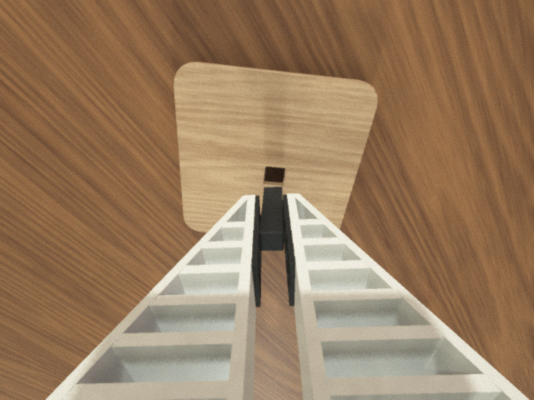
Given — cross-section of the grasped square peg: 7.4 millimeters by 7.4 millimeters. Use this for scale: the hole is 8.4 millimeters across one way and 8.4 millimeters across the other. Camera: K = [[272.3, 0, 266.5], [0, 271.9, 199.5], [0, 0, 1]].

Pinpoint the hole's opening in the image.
[274, 176]
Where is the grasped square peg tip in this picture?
[273, 194]
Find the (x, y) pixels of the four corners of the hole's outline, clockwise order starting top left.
[265, 166], [285, 168], [283, 186], [263, 184]
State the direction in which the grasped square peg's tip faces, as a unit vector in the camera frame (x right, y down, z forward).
[0.04, -0.49, 0.87]
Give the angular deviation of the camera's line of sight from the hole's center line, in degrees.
27°
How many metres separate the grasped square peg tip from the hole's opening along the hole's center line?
0.0068 m
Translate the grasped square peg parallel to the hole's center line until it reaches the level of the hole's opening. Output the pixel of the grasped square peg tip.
[273, 186]
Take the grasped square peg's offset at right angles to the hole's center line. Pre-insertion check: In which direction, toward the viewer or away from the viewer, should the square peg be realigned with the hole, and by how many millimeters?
Toward the viewer, 4.6 mm
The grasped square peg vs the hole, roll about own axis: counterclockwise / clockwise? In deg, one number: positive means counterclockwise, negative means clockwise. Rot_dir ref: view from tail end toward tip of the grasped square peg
+8
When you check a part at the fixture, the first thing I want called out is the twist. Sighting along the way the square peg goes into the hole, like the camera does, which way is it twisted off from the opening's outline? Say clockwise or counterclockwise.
counterclockwise
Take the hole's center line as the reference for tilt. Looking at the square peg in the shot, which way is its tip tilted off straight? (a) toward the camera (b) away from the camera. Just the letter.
b
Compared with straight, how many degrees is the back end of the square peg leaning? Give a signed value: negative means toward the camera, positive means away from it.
-2°
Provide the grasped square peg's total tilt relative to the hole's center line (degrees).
3°
